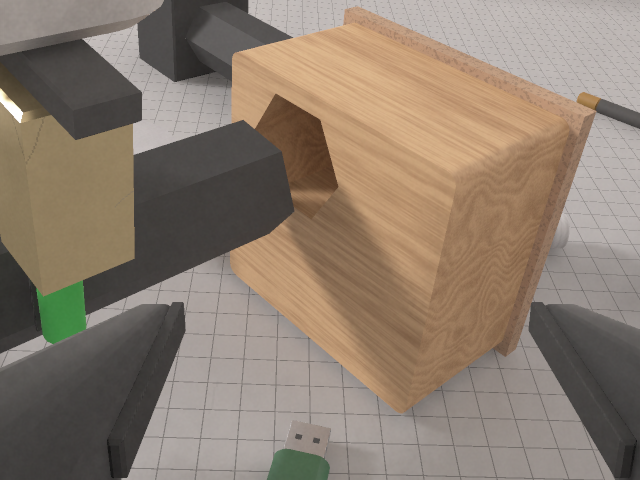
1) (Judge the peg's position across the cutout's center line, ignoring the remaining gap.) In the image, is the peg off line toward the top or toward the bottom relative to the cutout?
Toward the bottom

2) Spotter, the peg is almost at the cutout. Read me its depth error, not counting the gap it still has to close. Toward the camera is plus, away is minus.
-6 mm

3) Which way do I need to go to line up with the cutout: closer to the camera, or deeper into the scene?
Closer to the camera.

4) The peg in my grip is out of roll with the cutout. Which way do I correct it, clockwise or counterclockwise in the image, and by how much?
Counterclockwise, by 7°.

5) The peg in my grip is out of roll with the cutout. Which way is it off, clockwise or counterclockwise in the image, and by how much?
Clockwise, by 7°.
